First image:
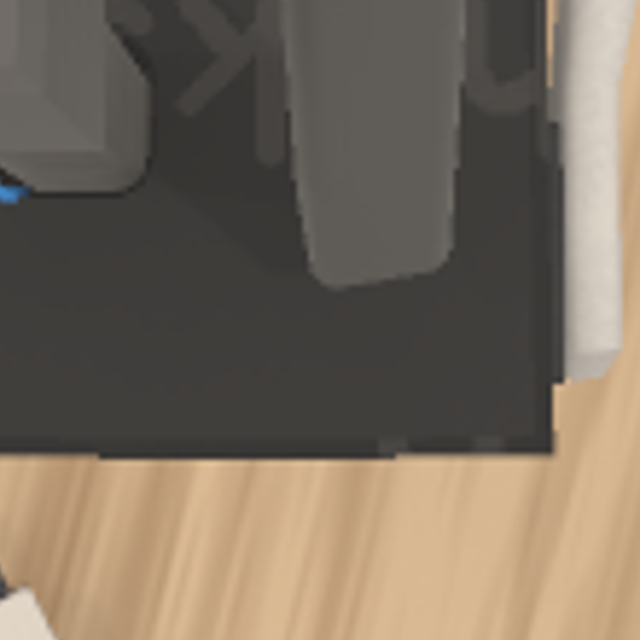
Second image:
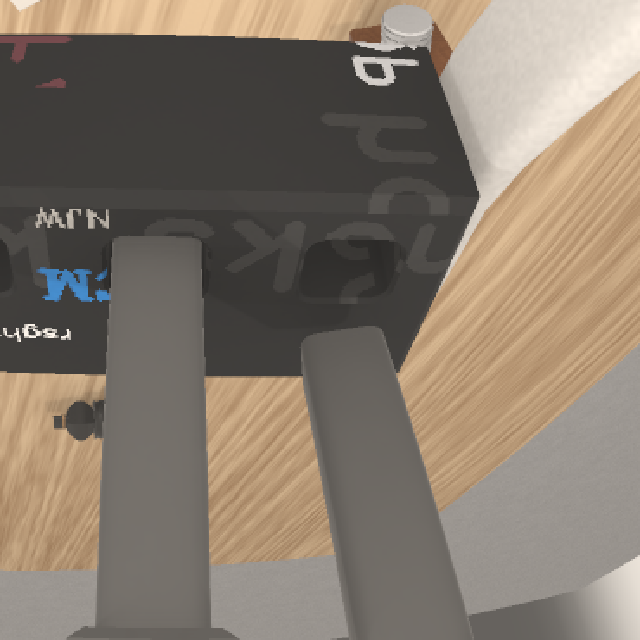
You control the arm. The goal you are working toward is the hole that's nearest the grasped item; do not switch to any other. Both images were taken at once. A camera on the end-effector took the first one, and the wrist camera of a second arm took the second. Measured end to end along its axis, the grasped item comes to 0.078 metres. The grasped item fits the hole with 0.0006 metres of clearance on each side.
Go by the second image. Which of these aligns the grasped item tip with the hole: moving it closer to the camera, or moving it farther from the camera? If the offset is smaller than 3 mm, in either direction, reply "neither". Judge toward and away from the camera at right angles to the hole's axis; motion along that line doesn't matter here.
Closer
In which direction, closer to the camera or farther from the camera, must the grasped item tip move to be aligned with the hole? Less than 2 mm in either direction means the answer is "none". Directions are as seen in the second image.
Closer
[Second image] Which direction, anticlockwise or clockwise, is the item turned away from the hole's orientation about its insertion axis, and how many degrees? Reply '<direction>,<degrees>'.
anticlockwise,10
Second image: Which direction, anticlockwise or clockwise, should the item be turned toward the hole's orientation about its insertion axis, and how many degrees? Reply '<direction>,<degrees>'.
clockwise,10
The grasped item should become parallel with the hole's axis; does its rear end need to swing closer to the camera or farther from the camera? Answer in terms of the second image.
Farther
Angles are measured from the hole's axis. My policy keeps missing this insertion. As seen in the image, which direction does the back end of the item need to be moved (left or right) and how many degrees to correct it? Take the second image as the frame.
Left, 5 degrees
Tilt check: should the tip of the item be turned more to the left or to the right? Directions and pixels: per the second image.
right
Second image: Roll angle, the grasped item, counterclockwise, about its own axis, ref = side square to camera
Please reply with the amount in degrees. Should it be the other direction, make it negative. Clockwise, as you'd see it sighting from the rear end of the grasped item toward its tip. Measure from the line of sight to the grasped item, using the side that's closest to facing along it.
-9
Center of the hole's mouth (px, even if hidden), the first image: (374, 114)
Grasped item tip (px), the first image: (372, 215)
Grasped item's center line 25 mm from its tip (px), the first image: (370, 38)
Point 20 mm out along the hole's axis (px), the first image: (371, 71)
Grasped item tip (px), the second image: (342, 360)
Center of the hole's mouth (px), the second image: (349, 273)
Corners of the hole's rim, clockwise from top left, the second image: (310, 241), (407, 243), (385, 301), (295, 301)
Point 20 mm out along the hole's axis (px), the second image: (380, 471)
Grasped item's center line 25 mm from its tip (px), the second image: (396, 585)
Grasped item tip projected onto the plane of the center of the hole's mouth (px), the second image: (335, 312)
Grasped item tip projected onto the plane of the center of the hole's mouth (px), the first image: (372, 222)
